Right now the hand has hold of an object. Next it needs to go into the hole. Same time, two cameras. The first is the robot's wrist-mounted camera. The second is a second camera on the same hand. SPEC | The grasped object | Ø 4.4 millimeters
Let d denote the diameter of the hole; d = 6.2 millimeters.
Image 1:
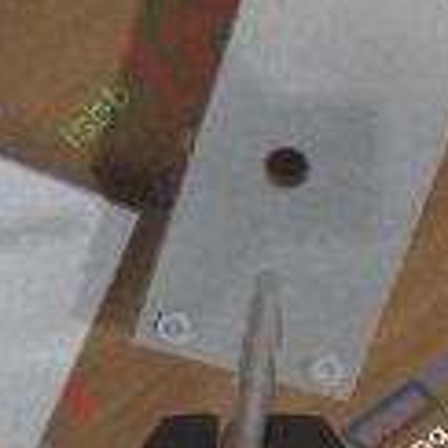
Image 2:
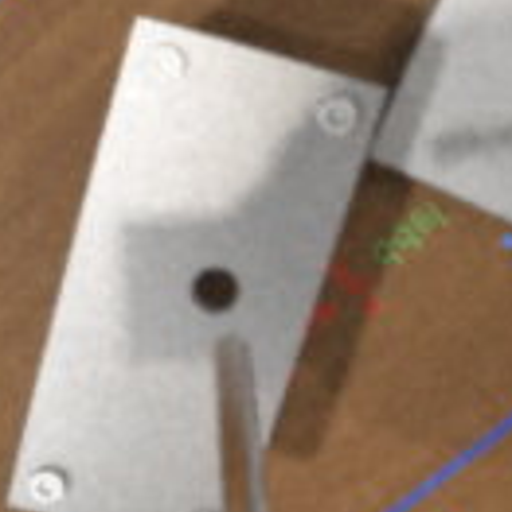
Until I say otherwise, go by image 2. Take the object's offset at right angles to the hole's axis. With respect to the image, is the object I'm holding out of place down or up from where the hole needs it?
up
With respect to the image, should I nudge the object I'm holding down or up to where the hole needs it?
down
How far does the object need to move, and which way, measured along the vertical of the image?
2.0 mm toward the bottom
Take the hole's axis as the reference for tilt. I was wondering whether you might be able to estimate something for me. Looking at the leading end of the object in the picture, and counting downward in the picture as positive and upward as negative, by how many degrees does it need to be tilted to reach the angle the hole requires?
+10°
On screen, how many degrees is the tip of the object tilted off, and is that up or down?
10°, up
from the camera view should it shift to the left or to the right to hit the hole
to the left
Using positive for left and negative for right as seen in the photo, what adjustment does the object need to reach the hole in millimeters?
+2.8 mm
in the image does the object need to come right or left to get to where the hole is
left
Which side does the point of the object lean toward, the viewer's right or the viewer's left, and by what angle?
The viewer's left, 4°
